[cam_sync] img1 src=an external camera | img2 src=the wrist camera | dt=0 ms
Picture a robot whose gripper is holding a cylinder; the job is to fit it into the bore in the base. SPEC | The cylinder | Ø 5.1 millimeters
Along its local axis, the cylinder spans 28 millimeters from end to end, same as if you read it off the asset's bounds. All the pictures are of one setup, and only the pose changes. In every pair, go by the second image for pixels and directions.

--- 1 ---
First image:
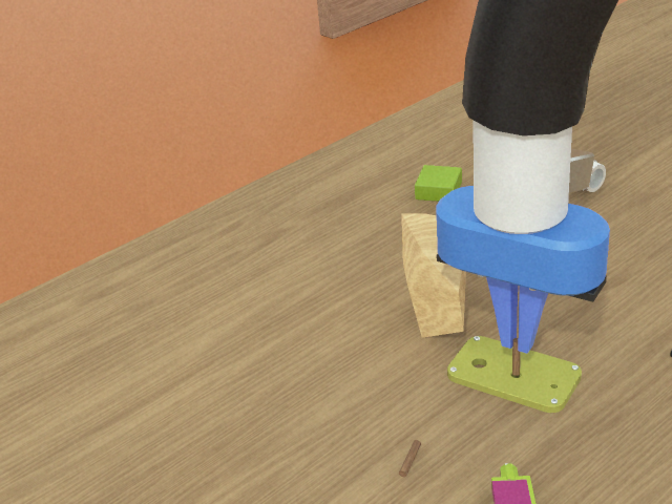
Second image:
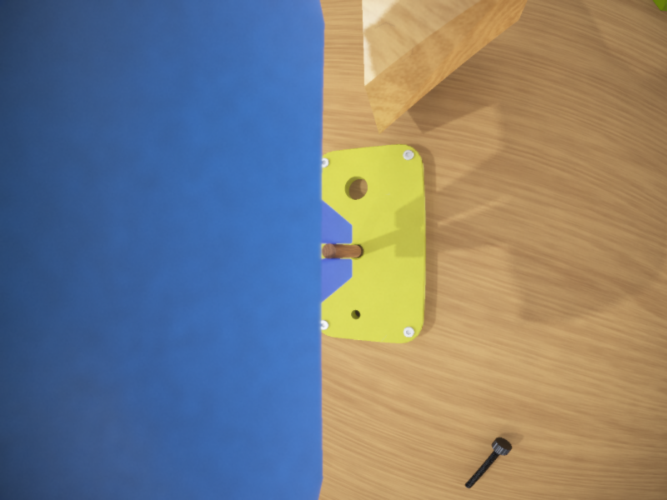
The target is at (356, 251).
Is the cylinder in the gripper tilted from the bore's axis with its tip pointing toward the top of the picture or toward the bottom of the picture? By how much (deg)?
0°
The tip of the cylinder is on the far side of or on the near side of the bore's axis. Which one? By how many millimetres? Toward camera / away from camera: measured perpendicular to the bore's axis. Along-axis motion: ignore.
0.0 mm
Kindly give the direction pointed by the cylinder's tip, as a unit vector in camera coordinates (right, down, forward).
[0.38, 0.01, 0.93]
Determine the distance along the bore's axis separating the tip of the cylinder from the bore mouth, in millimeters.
1.2

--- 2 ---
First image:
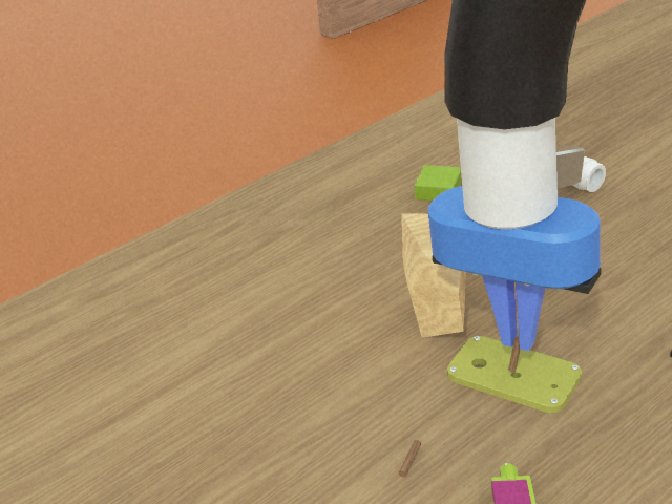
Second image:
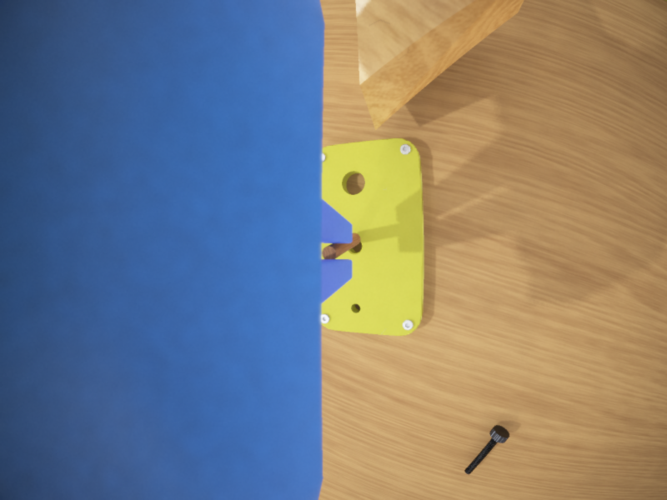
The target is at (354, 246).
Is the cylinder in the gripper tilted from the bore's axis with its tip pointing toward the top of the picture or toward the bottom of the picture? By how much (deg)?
8° up
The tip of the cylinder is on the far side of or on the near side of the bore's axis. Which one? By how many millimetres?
1.1 mm to the near side
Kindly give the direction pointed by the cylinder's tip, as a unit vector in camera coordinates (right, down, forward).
[0.36, -0.21, 0.91]
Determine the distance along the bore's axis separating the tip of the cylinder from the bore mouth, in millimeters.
2.4

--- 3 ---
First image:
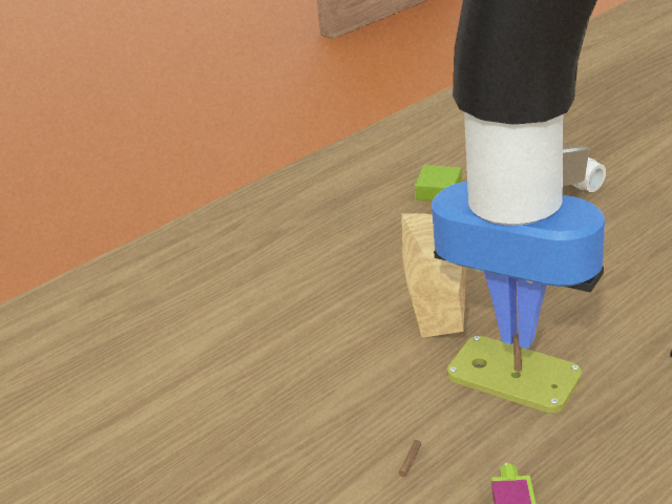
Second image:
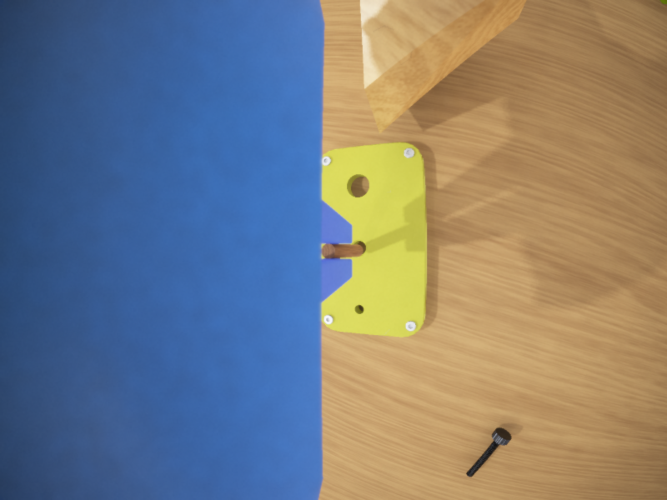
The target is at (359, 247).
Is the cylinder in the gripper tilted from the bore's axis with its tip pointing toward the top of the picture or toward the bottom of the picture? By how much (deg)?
2° down
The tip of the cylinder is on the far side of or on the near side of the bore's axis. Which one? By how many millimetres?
0.7 mm to the near side
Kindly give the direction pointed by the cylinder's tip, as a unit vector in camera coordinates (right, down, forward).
[0.42, 0.00, 0.91]
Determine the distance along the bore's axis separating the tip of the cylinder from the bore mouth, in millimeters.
4.6

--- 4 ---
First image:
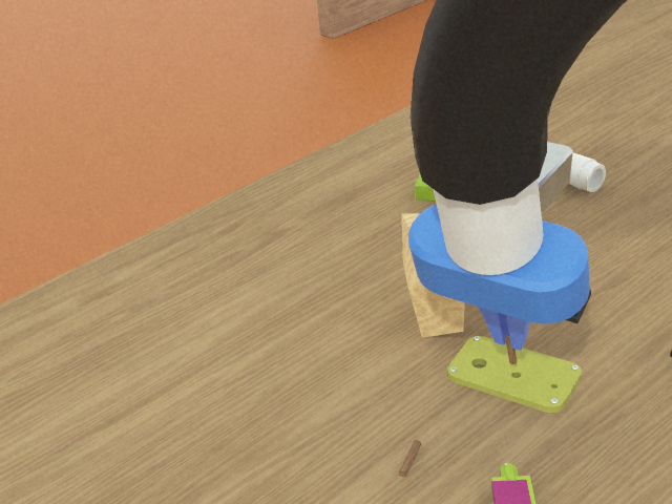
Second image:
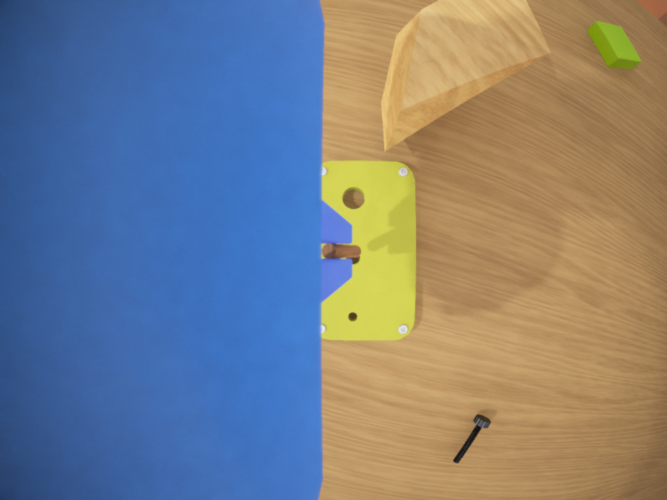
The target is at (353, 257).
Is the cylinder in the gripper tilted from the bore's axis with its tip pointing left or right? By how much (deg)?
18° right
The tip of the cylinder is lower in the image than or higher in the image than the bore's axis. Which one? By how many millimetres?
2.5 mm higher
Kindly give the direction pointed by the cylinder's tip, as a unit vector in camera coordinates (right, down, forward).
[0.38, 0.01, 0.93]
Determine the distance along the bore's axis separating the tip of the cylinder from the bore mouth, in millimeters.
9.8

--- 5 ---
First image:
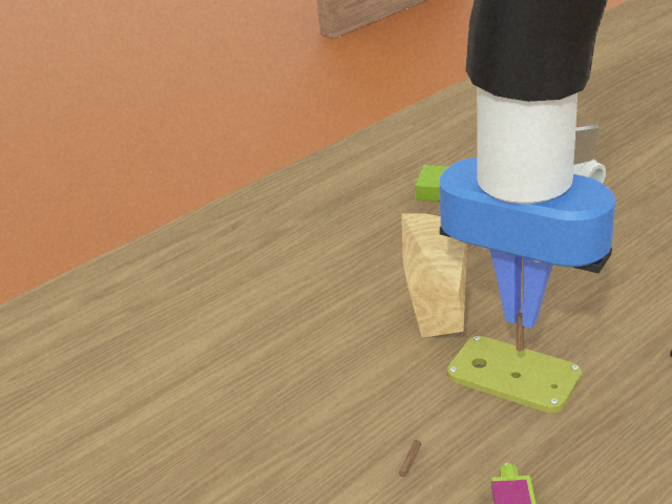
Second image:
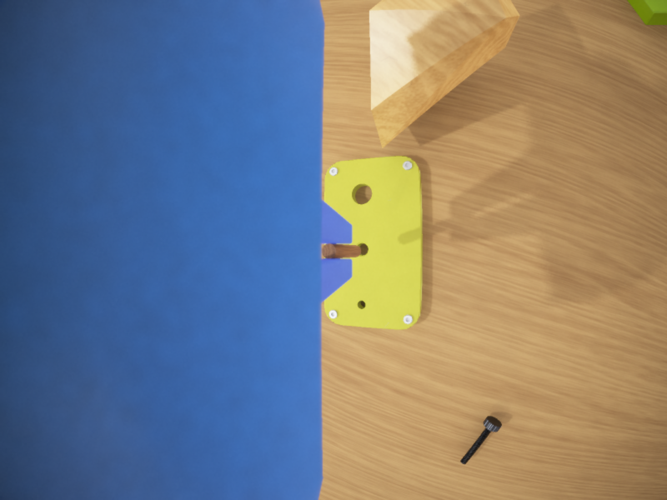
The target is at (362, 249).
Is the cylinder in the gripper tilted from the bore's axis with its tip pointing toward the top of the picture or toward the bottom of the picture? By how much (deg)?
0°
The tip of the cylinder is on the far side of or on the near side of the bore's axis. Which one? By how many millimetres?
3.2 mm to the near side
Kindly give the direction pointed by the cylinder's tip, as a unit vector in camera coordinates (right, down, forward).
[0.38, 0.01, 0.93]
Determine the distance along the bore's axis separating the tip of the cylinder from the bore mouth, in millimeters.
19.9

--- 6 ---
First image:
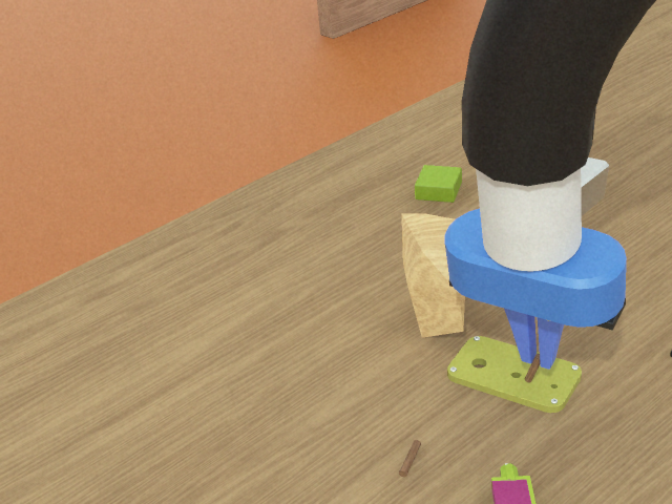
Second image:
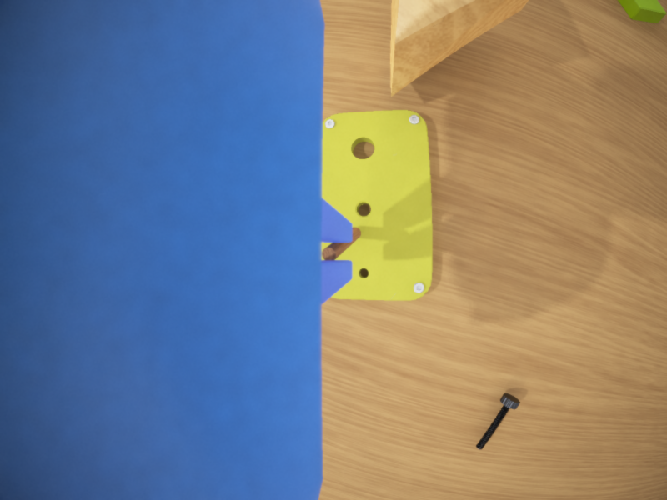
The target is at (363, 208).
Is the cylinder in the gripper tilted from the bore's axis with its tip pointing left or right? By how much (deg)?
10° right
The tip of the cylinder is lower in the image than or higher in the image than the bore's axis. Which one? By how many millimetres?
10.1 mm lower
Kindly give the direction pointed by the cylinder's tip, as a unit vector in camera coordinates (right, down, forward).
[0.37, -0.31, 0.88]
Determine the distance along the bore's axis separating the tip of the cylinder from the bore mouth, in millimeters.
2.0
